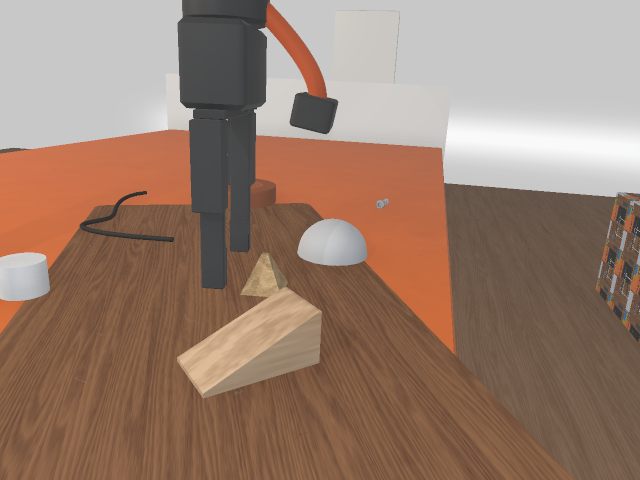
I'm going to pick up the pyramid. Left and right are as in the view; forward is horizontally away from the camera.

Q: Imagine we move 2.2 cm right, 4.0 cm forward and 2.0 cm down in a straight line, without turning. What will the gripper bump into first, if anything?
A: The pyramid
